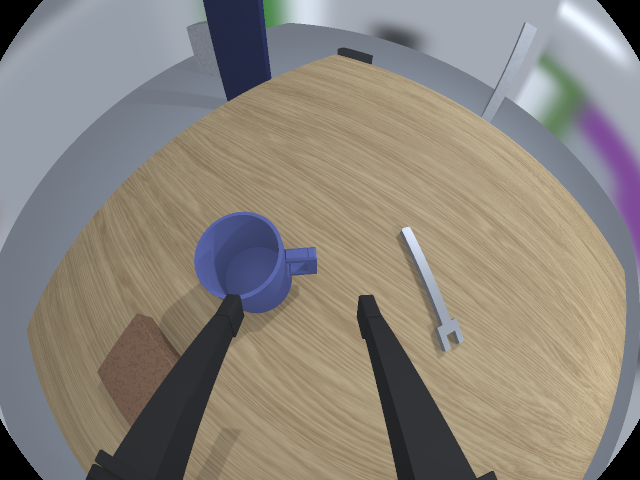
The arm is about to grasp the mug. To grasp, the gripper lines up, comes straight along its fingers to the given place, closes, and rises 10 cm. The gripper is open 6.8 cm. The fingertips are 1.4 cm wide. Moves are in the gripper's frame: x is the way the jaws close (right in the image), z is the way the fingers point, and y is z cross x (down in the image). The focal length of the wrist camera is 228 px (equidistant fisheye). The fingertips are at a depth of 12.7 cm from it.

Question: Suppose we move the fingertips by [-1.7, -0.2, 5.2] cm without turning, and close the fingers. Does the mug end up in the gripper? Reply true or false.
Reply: false

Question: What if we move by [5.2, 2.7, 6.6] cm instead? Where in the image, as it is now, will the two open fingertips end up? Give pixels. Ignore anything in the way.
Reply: [325, 288] and [398, 286]

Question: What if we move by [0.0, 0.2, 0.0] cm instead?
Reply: [243, 308] and [357, 309]

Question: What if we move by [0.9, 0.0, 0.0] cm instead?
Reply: [257, 307] and [372, 306]

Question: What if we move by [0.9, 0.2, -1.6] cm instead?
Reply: [251, 327] and [378, 326]

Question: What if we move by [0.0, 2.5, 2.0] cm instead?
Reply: [255, 317] and [350, 317]

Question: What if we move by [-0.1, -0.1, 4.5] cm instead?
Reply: [256, 270] and [345, 270]

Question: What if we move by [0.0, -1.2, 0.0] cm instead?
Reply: [239, 288] and [359, 288]

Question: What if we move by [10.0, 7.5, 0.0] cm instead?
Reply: [387, 377] and [458, 363]
